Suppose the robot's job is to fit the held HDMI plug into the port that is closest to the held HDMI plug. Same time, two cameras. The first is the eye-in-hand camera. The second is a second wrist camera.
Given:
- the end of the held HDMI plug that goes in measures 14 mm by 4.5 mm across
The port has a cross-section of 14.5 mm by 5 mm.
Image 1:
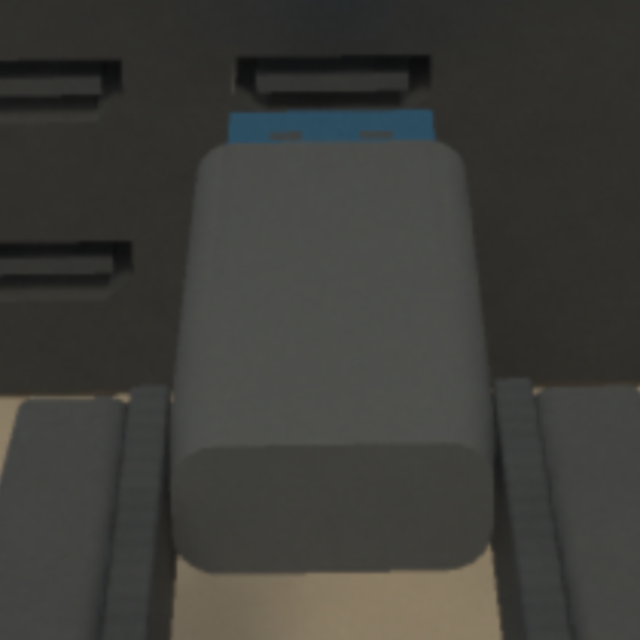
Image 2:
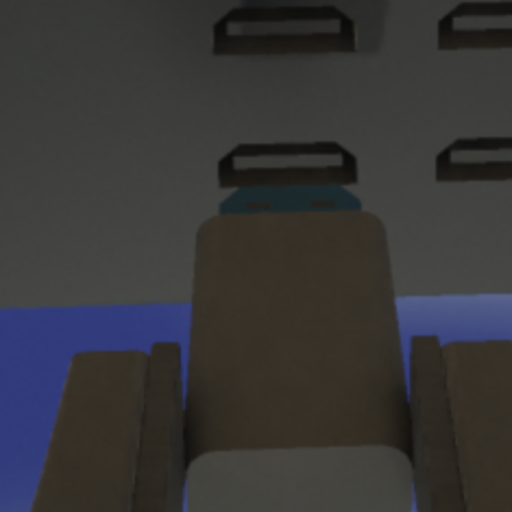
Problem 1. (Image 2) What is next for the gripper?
It's lined up and straight, so slide it straight in.
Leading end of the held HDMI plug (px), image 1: x=331, y=139
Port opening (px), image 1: x=332, y=87
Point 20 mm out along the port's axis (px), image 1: x=333, y=209
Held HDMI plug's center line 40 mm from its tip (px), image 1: x=332, y=442
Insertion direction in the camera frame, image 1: [-0.03, -0.45, 0.89]
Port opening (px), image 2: x=287, y=164
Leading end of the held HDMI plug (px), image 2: x=290, y=204
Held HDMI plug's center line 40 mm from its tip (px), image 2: x=298, y=439
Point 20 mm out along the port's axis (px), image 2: x=290, y=259
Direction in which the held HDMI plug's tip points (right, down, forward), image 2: [-0.04, -0.48, 0.88]
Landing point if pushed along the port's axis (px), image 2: x=289, y=164
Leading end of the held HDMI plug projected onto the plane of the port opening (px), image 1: x=331, y=87
